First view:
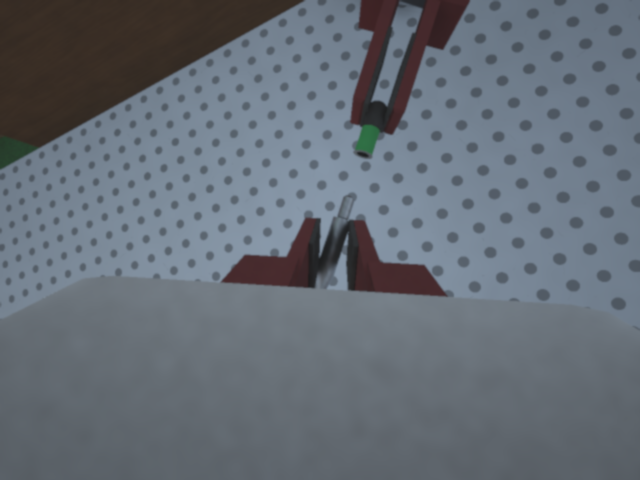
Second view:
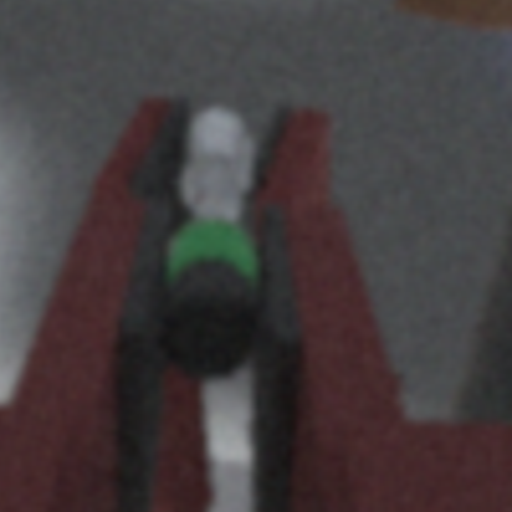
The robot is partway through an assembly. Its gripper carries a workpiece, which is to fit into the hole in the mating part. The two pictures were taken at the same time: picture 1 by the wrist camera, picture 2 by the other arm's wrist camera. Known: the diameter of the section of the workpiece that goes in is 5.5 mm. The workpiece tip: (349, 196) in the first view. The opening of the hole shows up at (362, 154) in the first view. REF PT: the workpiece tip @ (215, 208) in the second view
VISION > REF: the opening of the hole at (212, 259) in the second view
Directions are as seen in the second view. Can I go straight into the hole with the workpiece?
Yes. It's lined up and straight, so guide it straight in.
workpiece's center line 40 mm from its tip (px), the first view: (322, 279)
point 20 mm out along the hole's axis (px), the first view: (349, 196)
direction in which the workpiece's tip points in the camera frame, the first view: [0.31, -0.95, 0.00]
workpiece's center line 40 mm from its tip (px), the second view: (217, 136)
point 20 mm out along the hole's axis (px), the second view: (214, 208)
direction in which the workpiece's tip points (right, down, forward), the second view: [-0.05, 0.34, -0.94]
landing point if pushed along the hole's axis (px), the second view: (213, 259)
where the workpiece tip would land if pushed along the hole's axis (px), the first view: (363, 154)

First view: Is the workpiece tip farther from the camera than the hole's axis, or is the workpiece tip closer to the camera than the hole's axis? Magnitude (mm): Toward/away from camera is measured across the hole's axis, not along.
0.0 mm

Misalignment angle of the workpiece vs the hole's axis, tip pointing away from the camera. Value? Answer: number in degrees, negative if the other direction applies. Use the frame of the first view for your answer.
0
